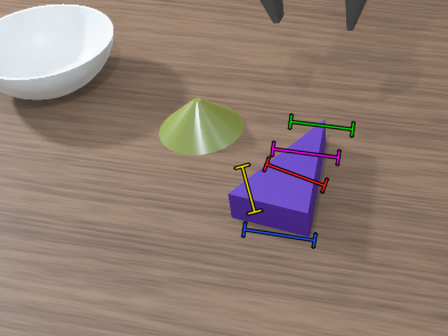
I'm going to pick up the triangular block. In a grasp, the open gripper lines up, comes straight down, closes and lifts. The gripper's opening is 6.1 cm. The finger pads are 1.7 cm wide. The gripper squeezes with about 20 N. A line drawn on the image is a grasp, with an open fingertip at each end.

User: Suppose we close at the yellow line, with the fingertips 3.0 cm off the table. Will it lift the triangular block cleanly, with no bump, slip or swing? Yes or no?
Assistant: No
